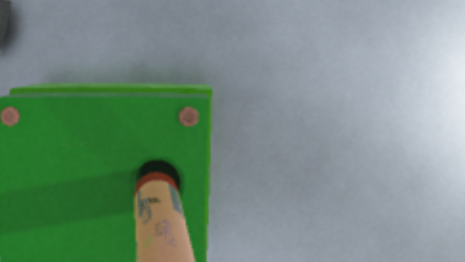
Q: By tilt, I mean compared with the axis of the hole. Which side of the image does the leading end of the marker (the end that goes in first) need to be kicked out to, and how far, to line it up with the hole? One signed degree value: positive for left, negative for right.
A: -5°

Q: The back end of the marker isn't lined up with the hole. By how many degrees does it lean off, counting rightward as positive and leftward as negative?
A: +5°

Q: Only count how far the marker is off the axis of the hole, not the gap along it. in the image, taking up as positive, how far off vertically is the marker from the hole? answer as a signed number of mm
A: -1.8 mm

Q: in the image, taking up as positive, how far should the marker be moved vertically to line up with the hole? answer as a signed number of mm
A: +1.8 mm

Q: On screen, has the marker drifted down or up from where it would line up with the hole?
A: Down

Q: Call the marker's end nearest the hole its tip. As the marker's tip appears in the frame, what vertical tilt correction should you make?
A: Tip tilted down

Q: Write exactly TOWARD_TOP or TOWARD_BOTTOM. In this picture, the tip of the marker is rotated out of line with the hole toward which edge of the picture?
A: TOWARD_TOP
